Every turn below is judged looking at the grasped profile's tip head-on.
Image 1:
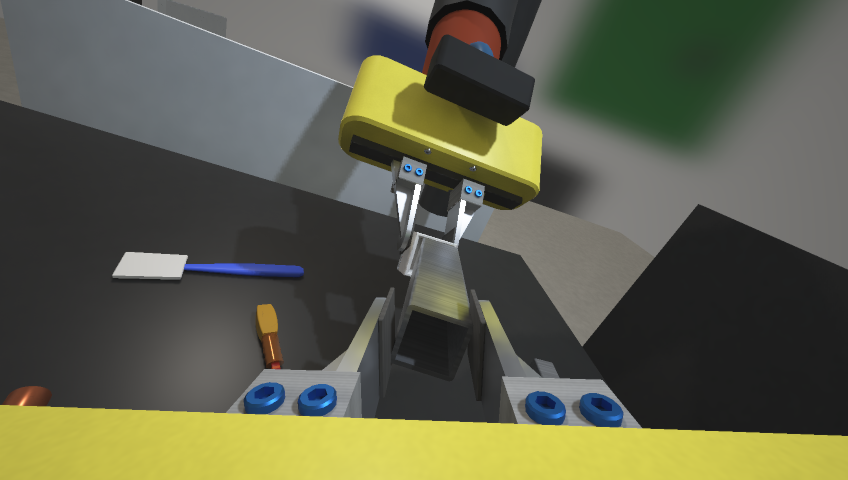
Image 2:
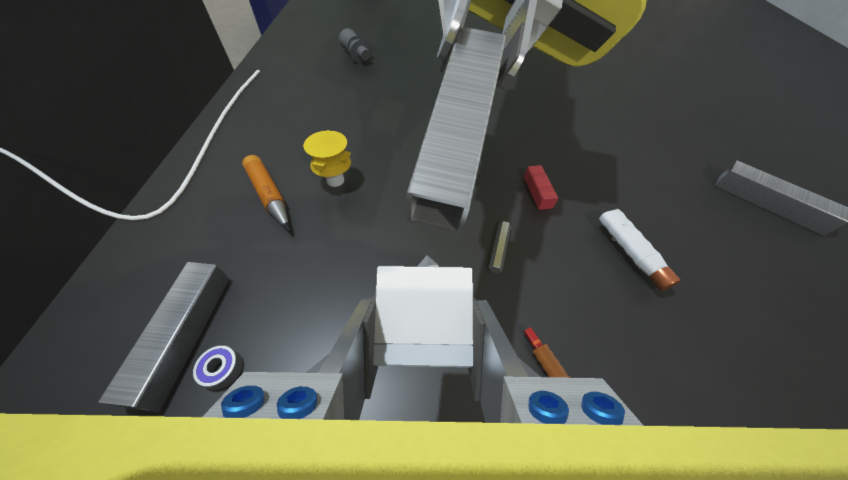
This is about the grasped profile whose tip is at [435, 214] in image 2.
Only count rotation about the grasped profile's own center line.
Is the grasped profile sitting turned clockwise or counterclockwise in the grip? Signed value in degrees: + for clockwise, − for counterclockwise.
-17.6
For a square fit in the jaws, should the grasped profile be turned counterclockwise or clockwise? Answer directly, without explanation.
Clockwise
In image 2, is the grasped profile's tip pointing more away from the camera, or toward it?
Toward
